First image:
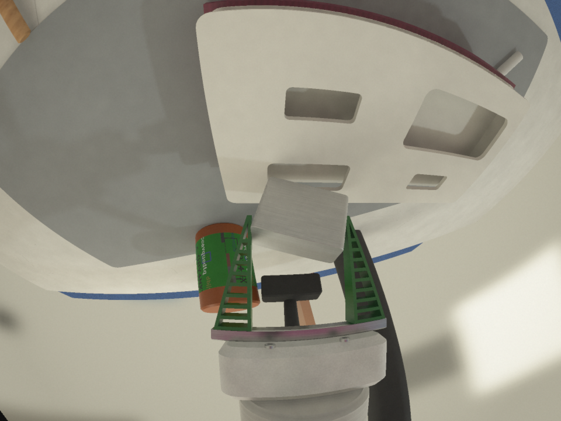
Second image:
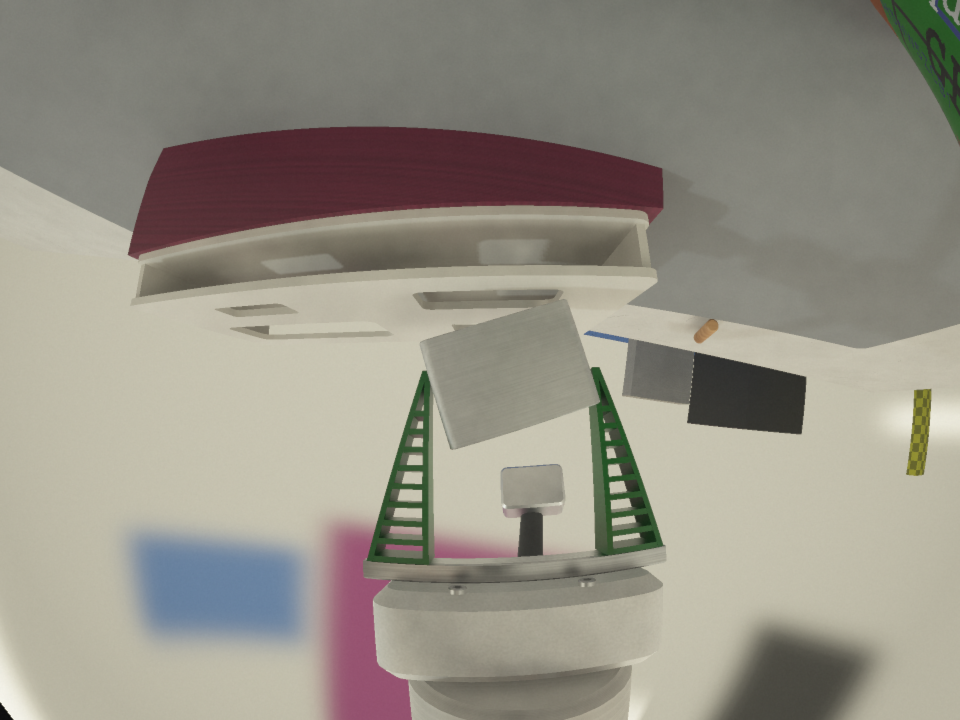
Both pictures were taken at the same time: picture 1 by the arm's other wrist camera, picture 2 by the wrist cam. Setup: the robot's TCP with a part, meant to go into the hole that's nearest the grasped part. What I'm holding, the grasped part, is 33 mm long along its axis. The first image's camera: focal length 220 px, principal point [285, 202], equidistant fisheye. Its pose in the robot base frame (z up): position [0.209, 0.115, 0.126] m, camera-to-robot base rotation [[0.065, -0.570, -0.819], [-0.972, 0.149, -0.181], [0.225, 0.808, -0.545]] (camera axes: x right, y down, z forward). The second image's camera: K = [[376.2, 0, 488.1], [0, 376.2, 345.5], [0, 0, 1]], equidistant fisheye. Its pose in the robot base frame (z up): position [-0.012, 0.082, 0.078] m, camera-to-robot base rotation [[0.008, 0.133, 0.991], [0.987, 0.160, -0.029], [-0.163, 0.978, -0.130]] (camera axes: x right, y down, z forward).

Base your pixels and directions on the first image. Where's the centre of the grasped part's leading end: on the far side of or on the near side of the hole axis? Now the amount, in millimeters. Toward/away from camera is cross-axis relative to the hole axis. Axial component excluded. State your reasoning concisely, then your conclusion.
The first image: leading end at [306, 197], hole at [308, 178]
The second image: leading end at [493, 325], hole at [488, 300]
Let g be the gap along the axis, d the offset away from the first image's camera, and s the offset to the right in the first image
s ≈ -2.6 mm
In the first image it looks 10.9 mm out along the axis: 0.76 g + 0.65 d + 0.01 s = 10.9
In the second image it looks 8.3 mm out along the axis: 0.97 g - 0.25 d + 0.06 s = 8.3
Solving: g = 10.0 mm, d = 5.1 mm
Answer: 5.1 mm to the far side
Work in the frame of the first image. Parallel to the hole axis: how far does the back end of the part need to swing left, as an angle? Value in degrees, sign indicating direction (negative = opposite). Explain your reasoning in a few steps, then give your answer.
Leading end at [306, 197]
30 mm back along its center line: [295, 242]
If it were straight, that would be at [311, 243]
The difference has a component of 15.5 px left
At about 1.93 px/mm, that's 15.5 / 1.93 = 8.0 mm
Its back end leans asin(8.0 / 30) = 15° that way, so its leading end points right
Answer: -15
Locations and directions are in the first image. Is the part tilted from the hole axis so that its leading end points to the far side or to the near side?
far side
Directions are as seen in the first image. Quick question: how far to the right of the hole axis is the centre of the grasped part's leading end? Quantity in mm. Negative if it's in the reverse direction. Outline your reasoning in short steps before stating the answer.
Leading end at [306, 197], hole at [308, 178]
Gap along the axis ≈ 10.0 mm
Pushed straight in, it lands at [304, 184]
Its miss has a component of 4.3 px left
Scale that way ≈ 1.64 px/mm
Offset = 4.3 / 1.64 = 2.6 mm
Answer: -2.6
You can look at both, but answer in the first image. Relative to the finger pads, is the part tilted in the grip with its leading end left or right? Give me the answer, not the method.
right
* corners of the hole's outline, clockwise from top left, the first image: [267, 163], [351, 165], [341, 190], [267, 190]
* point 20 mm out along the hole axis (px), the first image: [311, 206]
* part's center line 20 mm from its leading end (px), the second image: [511, 386]
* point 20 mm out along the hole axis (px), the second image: [489, 359]
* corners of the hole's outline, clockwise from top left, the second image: [410, 292], [565, 289], [553, 307], [423, 310]
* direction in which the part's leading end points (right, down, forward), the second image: [-0.29, -0.95, 0.13]
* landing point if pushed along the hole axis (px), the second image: [492, 295]
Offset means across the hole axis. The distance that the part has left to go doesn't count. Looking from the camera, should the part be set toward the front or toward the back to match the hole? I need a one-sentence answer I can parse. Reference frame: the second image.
It should be set toward the back.
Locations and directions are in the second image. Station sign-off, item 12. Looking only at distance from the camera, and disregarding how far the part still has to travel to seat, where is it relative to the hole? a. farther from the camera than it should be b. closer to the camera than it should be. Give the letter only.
b
